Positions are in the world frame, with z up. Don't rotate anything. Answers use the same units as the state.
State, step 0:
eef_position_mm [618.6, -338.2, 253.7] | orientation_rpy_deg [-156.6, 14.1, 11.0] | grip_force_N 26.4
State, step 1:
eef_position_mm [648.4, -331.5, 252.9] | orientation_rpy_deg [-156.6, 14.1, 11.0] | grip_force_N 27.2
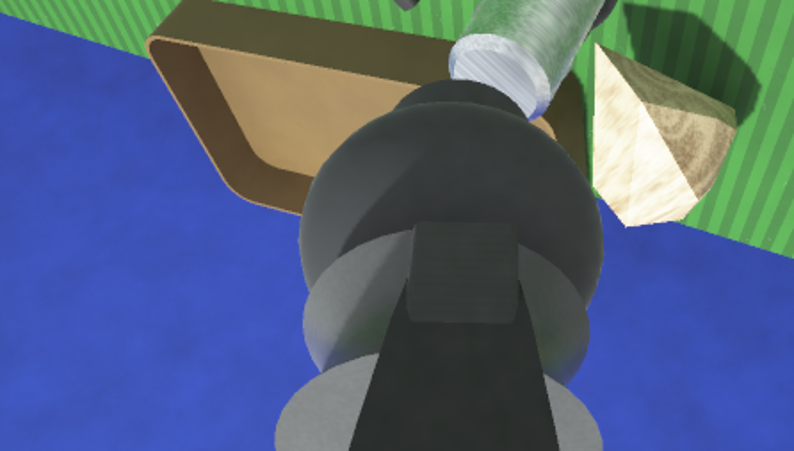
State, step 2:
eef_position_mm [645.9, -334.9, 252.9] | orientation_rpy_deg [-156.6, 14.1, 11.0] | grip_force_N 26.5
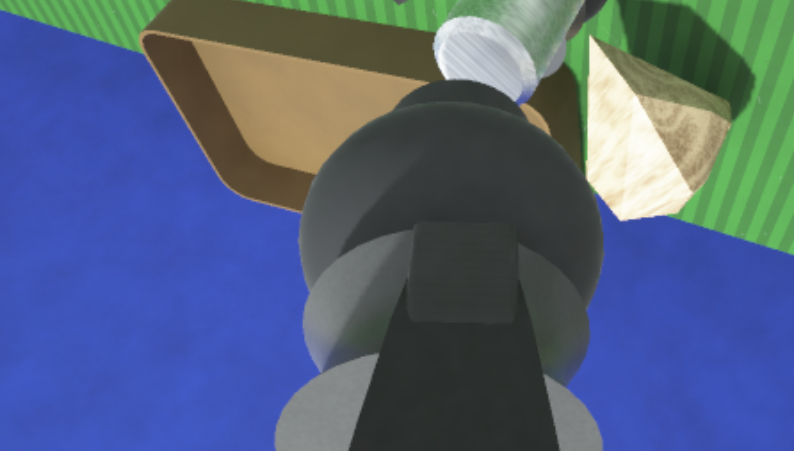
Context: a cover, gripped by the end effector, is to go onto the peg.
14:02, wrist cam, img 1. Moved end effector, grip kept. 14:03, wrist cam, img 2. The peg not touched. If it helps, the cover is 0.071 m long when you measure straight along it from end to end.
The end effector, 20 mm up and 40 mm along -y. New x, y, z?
[645.9, -374.9, 272.9]

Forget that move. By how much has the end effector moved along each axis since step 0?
[27.3, 3.3, -0.8]
